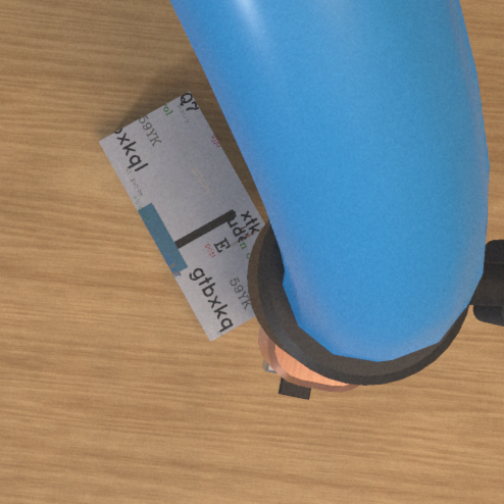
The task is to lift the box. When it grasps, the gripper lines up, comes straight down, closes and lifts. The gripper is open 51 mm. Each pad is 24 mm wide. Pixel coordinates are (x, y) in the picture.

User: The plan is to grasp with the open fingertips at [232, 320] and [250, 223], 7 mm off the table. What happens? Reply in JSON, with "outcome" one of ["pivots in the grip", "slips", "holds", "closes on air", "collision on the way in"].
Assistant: {"outcome": "collision on the way in"}
